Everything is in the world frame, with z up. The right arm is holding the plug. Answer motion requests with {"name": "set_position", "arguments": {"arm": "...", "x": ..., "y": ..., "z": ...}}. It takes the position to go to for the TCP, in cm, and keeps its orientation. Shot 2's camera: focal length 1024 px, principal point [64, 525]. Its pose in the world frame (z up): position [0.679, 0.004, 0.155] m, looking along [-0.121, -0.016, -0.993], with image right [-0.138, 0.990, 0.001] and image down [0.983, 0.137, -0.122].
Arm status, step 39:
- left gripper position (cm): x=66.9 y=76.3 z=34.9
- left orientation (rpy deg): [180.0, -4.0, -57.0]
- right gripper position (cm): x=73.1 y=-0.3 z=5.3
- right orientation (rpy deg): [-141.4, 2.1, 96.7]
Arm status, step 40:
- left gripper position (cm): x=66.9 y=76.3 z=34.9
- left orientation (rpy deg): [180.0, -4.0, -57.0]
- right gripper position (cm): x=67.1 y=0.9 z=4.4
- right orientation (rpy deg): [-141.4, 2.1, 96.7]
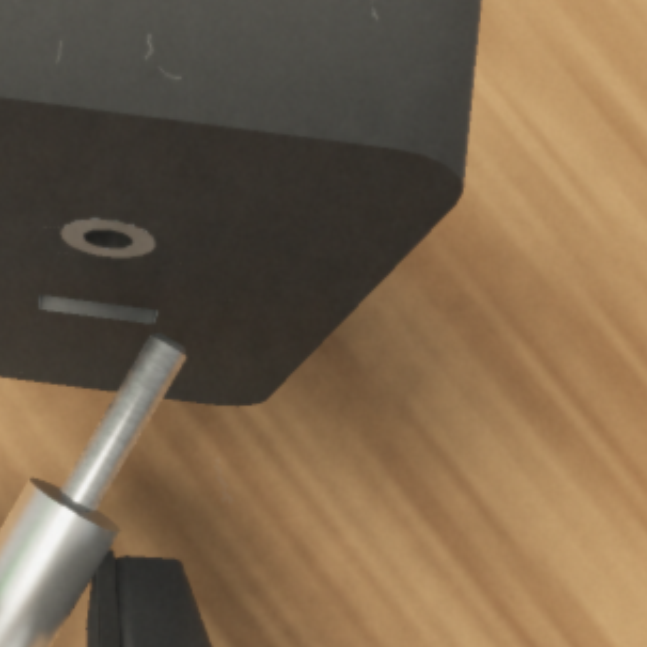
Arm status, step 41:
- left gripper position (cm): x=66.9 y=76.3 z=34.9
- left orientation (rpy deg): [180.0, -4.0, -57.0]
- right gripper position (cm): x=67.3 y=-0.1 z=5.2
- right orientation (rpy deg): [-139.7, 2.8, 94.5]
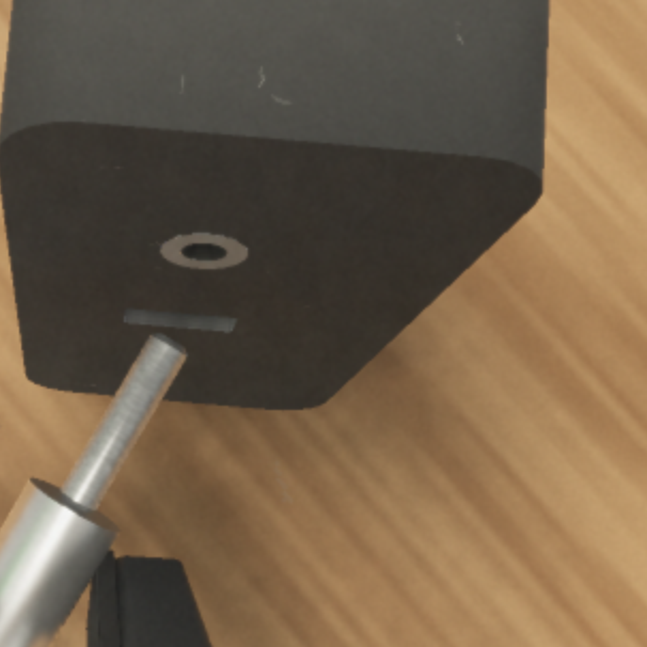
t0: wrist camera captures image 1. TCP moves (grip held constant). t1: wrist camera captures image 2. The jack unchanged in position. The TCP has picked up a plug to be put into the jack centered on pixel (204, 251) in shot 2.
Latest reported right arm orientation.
[-139.7, 2.8, 94.5]
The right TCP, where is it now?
x=67.3 y=-0.1 z=5.2
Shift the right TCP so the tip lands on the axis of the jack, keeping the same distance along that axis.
{"name": "set_position", "arguments": {"arm": "right", "x": 67.3, "y": 0.1, "z": 5.4}}
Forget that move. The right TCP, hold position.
{"name": "set_position", "arguments": {"arm": "right", "x": 67.3, "y": -0.1, "z": 5.2}}
